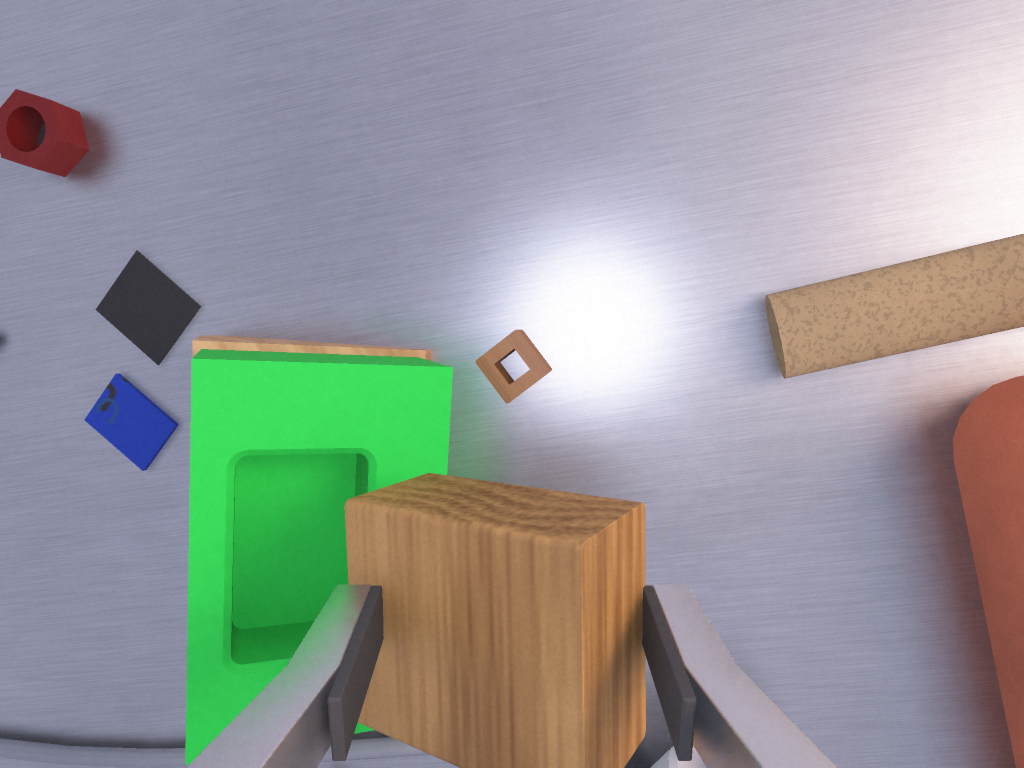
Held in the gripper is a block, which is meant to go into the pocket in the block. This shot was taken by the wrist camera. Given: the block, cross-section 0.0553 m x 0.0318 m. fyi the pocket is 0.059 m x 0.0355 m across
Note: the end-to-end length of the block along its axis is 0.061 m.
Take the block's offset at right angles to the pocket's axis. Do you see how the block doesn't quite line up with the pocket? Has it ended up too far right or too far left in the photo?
It's ended up too far right.
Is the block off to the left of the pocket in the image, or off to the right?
It's off to the right.
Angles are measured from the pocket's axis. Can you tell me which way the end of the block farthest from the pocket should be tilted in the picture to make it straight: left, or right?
Left
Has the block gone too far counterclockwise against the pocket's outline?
Yes
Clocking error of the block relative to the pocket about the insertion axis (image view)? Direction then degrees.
CCW 4 deg
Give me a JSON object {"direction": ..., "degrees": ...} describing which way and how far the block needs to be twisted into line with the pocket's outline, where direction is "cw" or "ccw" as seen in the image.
{"direction": "cw", "degrees": 4}
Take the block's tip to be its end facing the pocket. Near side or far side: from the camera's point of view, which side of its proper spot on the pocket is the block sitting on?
Far side
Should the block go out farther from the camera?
No
